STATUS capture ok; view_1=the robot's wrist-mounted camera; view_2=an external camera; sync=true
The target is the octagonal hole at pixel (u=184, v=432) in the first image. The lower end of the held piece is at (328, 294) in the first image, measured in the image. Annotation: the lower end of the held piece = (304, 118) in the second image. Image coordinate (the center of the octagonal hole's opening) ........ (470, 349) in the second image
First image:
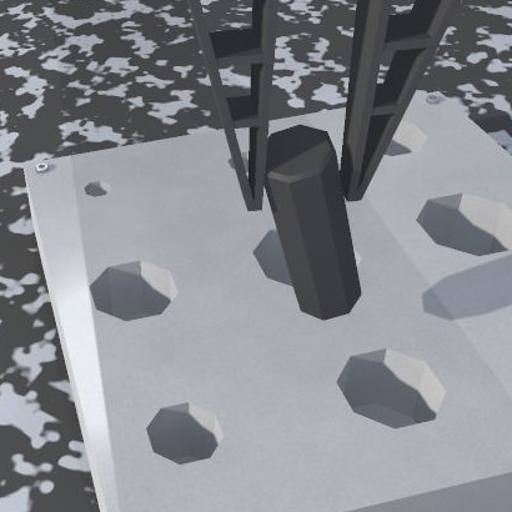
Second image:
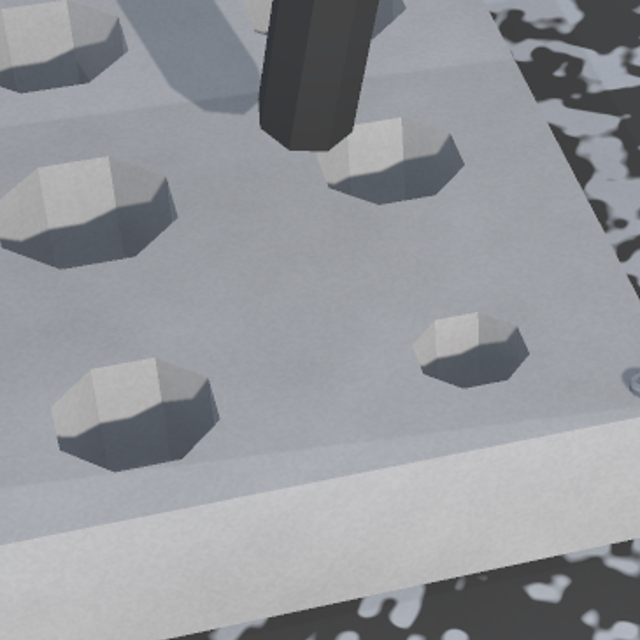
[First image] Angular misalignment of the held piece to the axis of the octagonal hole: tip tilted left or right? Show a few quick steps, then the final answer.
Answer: Tip at (328, 294)
30 mm back along its center line: (307, 207)
If it were straight, that would be at (342, 183)
The difference has a component of 35.1 px left
At about 5.24 px/mm, that's 35.1 / 5.24 = 6.7 mm
Its top leans asin(6.7 / 30) = 13° that way, so its tip points right
Final answer: right
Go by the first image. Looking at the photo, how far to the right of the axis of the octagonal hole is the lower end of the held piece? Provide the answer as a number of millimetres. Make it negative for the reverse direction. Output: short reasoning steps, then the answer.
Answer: Tip at (328, 294), octagonal hole at (184, 432)
Gap along the axis ≈ 17.4 mm
Pushed straight in, it lands at (320, 349)
Its miss has a component of 130.4 px right
Scale that way ≈ 4.52 px/mm
Offset = 130.4 / 4.52 = 28.8 mm
Final answer: 28.8
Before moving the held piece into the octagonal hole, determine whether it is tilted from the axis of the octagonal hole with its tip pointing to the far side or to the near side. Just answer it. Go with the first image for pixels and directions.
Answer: far side
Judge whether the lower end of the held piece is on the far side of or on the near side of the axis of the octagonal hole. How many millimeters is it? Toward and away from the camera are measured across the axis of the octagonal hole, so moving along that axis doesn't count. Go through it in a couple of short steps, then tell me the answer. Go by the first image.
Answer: The first image: tip at (328, 294), octagonal hole at (184, 432)
The second image: tip at (304, 118), octagonal hole at (470, 349)
Let g be the gap along the axis, d the offset away from the first image's camera, and s the offset to the right in the first image
s ≈ 28.8 mm
In the first image it looks 29.6 mm out along the axis: 0.62 g + 0.78 d - 0.1 s = 29.6
In the second image it looks -23.6 mm across the axis (right is positive): -0.99 d + 0.14 s = -23.6
Solving: g = 17.3 mm, d = 27.9 mm
Final answer: 27.9 mm to the far side
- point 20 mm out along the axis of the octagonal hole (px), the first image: (183, 369)
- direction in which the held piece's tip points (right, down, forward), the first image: [0.32, 0.61, 0.72]
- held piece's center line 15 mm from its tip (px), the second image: (316, 49)
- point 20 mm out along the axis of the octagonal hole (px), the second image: (468, 237)
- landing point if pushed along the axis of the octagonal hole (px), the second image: (312, 213)
